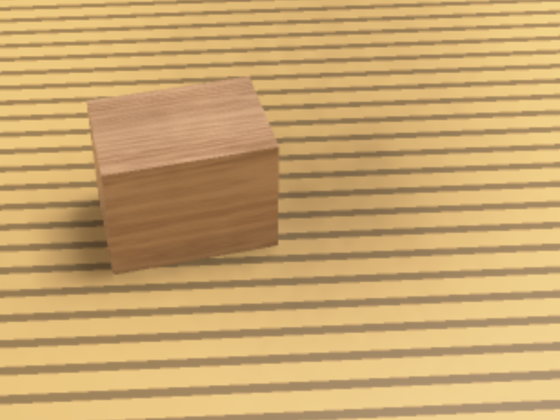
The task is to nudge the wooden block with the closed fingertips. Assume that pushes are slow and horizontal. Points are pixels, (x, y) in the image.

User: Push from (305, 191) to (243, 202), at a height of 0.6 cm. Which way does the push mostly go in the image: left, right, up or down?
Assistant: left

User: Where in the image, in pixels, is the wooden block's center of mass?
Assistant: (182, 173)

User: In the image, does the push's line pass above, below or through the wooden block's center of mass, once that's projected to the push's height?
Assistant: Through it

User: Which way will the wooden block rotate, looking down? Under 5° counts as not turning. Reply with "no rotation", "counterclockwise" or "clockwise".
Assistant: no rotation
